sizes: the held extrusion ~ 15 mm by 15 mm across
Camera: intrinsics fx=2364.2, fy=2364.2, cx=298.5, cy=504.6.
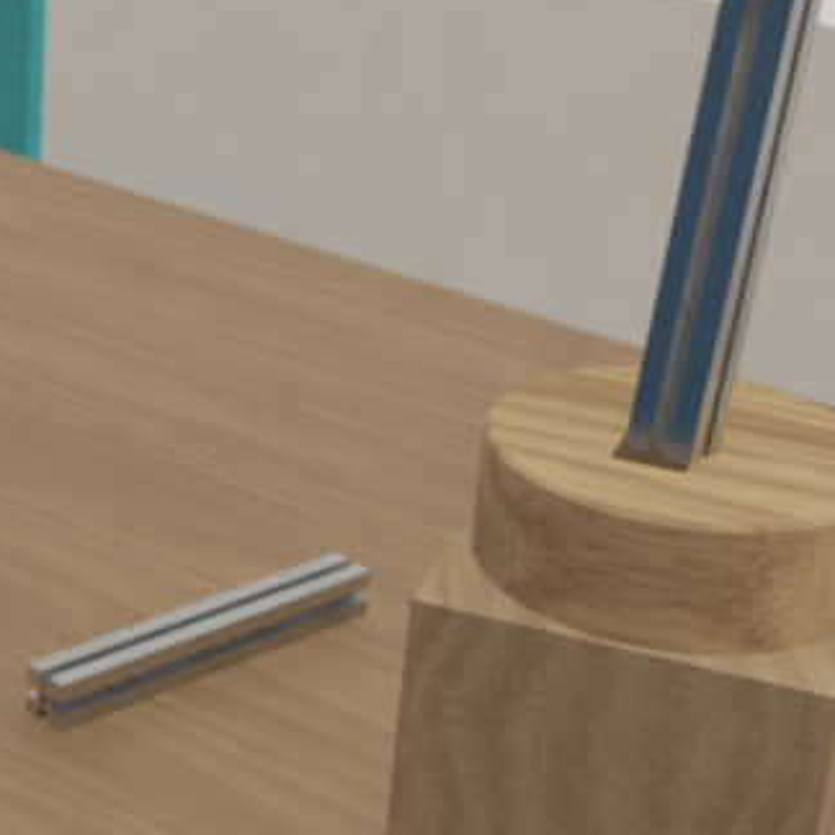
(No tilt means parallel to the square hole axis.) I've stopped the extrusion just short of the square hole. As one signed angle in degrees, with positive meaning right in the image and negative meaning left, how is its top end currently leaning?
4°
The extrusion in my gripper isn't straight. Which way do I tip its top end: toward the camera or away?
Toward the camera.
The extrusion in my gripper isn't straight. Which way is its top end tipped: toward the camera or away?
Away from the camera.
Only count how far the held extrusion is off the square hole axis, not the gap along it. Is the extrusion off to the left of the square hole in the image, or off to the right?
It's off to the right.
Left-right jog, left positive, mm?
3.2 mm
